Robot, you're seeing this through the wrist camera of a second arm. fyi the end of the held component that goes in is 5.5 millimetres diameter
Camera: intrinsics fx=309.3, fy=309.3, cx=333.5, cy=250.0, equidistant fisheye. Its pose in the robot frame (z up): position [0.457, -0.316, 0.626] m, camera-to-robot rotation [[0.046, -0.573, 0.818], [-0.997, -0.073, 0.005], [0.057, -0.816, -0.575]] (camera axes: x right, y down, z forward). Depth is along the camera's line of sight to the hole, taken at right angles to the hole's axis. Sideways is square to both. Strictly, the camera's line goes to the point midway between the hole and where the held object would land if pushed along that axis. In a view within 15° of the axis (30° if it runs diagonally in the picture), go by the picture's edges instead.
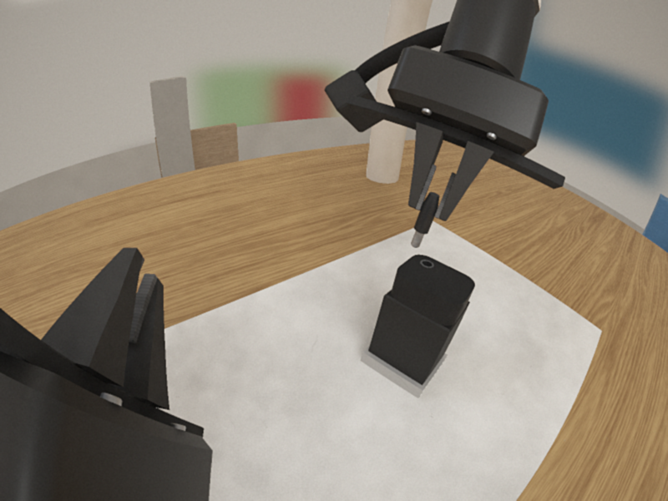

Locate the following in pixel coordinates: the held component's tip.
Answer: (414, 246)
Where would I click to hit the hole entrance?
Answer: (427, 263)
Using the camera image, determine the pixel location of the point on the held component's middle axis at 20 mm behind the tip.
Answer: (426, 215)
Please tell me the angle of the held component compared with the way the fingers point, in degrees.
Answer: 22
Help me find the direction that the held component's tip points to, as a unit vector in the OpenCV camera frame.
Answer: [-0.20, 0.81, 0.55]
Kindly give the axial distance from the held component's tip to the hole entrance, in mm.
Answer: 9.5
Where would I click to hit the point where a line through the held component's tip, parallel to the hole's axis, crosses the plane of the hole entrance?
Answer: (410, 259)
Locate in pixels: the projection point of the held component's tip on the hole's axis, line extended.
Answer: (431, 250)
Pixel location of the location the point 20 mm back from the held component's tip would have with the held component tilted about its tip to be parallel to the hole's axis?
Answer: (423, 214)
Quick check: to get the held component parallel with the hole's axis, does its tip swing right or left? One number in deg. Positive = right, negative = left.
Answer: 6
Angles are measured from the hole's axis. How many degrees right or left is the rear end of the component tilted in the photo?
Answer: 6° right.
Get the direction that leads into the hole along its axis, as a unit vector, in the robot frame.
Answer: [-0.07, 0.06, -1.00]
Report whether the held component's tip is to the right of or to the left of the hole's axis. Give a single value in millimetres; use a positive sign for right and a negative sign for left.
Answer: -10.0
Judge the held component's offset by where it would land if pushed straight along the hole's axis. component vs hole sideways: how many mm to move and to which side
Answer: 10.0 mm, right
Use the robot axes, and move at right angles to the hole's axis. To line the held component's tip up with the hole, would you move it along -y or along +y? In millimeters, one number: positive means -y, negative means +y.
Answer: 9.9
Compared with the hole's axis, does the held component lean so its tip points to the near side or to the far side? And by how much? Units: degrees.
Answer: 1° to the far side
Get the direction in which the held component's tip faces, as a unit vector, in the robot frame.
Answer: [-0.03, 0.14, -0.99]
